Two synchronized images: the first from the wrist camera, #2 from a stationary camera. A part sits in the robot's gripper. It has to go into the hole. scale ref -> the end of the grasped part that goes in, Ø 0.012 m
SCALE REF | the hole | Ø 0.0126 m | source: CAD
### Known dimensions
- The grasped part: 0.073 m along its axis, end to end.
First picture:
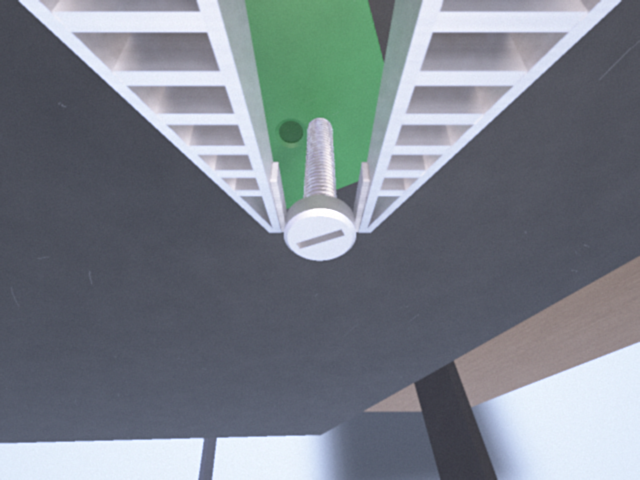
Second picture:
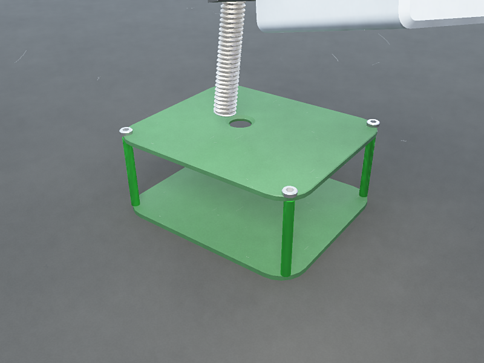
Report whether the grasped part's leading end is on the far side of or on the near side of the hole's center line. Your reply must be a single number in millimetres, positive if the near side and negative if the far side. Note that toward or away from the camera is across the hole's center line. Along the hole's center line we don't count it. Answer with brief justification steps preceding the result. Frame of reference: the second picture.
The second picture: tip at (224,112), hole at (240,121)
The first picture: tip at (320,129), hole at (291,133)
Let g be the gap along the axis, d the offset away from the second picture's camera, and s the offset to the right in the second picture
s ≈ -8.3 mm
In the second picture it looks 4.5 mm out along the axis: 0.91 g + 0.42 d + 0.01 s = 4.5
In the first picture it looks -1.8 mm out along the axis: 0.49 g + 0.77 d - 0.4 s = -1.8
Solving: g = 11.5 mm, d = -14.0 mm
Final answer: 14.0
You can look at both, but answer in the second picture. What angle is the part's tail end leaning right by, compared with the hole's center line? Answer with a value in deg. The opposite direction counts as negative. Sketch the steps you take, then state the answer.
Tip at (224,112)
50 mm back along its center line: (232,15)
If it were straight, that would be at (222,15)
The difference has a component of 10.1 px right
At about 2.12 px/mm, that's 10.1 / 2.12 = 4.8 mm
Its tail end leans asin(4.8 / 50) = 6° that way, so its tip points left
Final answer: 6
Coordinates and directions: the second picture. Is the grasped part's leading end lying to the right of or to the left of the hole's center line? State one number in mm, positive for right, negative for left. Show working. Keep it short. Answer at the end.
Tip at (224,112), hole at (240,121)
Gap along the axis ≈ 11.4 mm
Pushed straight in, it lands at (225,132)
Its miss has a component of 15.3 px left
Scale that way ≈ 1.84 px/mm
Offset = 15.3 / 1.84 = 8.3 mm
Final answer: -8.3
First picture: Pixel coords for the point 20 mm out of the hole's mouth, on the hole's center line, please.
(292,155)
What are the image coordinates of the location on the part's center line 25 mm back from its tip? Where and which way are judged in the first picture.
(320,157)
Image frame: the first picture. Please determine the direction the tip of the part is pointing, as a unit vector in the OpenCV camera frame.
[0.00, -0.72, 0.69]
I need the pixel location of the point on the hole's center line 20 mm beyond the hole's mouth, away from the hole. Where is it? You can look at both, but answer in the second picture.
(240,87)
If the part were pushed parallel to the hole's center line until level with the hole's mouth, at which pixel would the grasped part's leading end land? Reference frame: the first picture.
(318,117)
